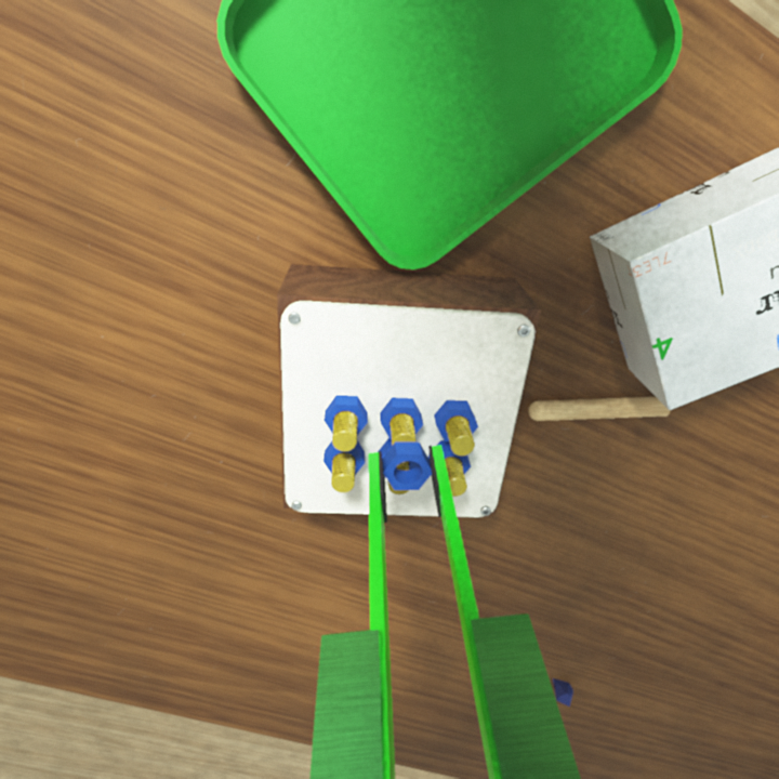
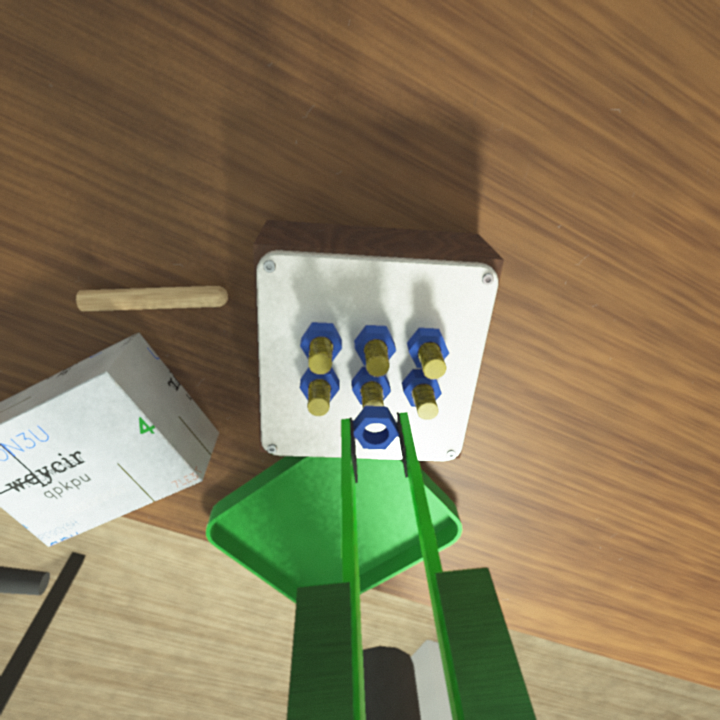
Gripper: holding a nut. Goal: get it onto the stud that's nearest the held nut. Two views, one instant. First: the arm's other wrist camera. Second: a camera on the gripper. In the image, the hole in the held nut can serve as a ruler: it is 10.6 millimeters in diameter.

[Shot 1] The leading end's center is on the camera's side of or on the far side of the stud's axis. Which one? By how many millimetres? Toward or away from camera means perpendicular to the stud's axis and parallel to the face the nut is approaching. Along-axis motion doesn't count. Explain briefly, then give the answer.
Shot 1: leading end at (405, 459), stud at (404, 444)
Shot 2: leading end at (375, 421), stud at (373, 409)
Let g be the gap along the axis, d the offset away from shot 1's camera, and s the offset to the right in shot 1
s ≈ 0.0 mm
In shot 1 it looks 5.8 mm out along the axis: 0.57 g + 0.82 d = 5.8
In shot 2 it looks 4.7 mm out along the axis: 0.57 g - 0.82 d = 4.7
Solving: g = 9.2 mm, d = 0.7 mm
=> 0.7 mm to the far side
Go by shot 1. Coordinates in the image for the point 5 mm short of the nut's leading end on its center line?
(407, 467)
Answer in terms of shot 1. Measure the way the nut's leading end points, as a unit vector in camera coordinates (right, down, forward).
[-0.07, -0.46, 0.89]
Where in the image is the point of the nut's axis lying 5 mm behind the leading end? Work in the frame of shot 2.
(375, 428)
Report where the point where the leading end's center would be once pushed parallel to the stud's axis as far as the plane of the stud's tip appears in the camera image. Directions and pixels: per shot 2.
(373, 408)
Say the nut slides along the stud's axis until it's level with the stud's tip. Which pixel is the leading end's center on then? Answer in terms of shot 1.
(404, 445)
